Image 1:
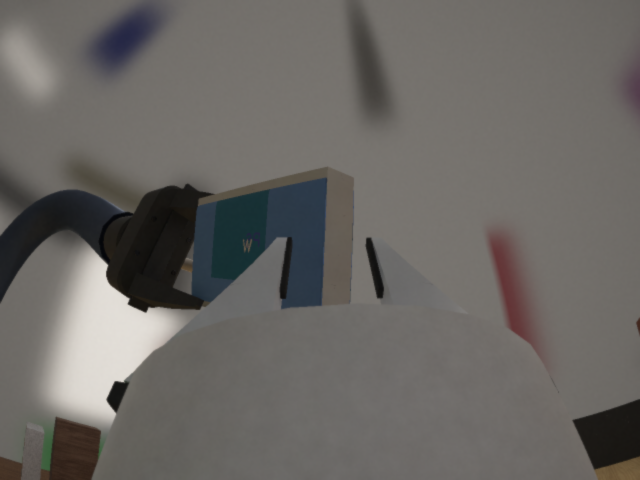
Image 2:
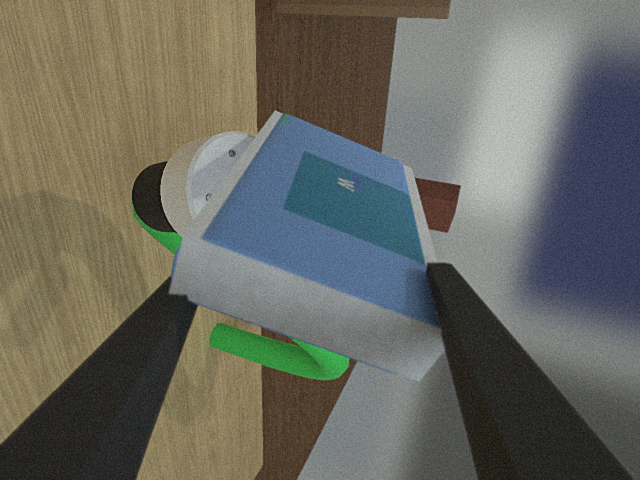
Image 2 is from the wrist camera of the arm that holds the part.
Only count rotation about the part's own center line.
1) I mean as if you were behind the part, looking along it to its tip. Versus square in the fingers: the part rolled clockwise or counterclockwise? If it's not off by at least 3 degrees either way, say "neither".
clockwise
